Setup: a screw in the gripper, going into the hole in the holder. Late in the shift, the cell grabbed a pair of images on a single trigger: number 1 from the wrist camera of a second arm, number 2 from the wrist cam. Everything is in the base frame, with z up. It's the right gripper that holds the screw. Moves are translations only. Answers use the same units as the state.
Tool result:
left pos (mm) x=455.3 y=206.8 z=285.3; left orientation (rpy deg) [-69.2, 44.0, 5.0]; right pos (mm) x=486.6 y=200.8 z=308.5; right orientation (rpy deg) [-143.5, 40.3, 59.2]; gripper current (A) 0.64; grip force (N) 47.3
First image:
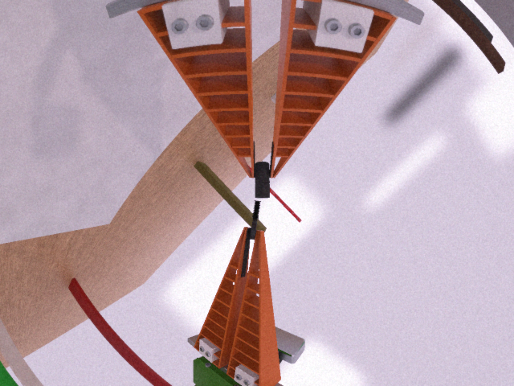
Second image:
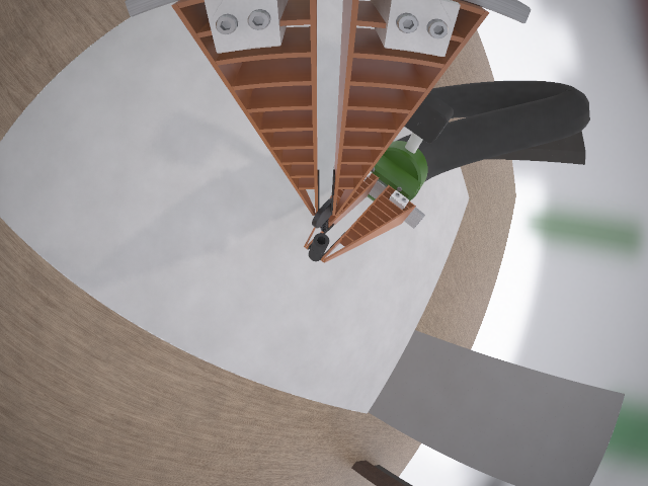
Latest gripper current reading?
0.64 A
